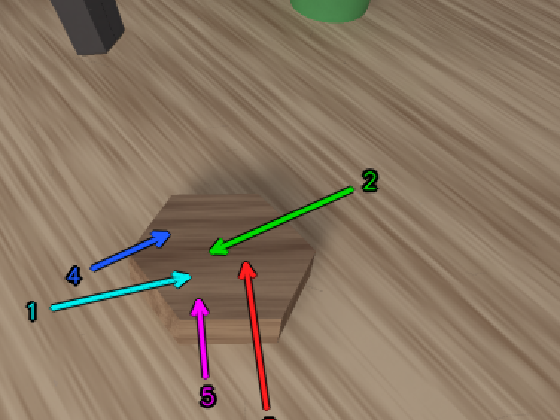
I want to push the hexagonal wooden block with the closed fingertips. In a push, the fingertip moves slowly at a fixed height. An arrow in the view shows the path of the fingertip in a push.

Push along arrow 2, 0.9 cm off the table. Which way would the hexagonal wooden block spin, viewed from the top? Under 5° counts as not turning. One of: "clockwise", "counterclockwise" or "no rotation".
counterclockwise
